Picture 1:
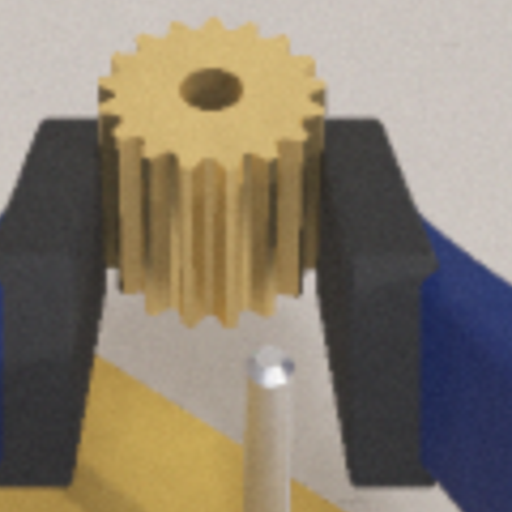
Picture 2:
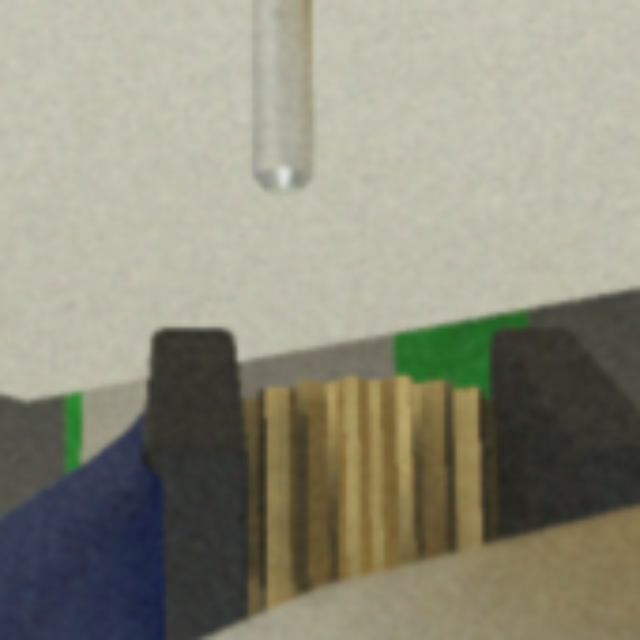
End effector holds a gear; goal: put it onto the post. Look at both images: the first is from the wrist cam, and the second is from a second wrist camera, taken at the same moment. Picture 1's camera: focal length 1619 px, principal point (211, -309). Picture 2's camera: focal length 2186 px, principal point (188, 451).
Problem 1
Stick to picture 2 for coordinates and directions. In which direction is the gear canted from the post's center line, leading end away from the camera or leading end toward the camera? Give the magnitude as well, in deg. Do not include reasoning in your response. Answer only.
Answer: 0.0°
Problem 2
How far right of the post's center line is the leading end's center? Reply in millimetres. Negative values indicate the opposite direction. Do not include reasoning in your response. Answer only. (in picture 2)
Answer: 6.5
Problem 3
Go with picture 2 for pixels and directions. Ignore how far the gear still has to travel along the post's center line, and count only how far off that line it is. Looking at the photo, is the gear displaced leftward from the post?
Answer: No
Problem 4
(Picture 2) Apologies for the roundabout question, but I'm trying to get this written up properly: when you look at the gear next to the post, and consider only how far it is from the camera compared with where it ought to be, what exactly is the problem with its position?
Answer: It's too close to the camera
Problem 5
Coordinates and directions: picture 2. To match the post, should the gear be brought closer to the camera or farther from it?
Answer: Farther
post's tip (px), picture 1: (269, 357)
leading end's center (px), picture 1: (211, 242)
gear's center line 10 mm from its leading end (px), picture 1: (211, 167)
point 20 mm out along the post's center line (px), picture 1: (272, 220)
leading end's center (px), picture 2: (363, 407)
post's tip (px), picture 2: (283, 191)
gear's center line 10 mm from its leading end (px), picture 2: (365, 525)
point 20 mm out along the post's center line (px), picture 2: (285, 415)
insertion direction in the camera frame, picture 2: [0.00, -0.98, 0.21]
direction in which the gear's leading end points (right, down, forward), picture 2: [0.00, -0.98, 0.21]
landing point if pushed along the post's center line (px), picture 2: (359, 179)
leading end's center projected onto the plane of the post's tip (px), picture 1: (211, 382)
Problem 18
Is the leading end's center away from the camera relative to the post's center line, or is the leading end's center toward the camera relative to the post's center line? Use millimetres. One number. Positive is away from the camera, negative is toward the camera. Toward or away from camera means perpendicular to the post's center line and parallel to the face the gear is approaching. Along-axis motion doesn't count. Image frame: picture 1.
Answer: -3.4
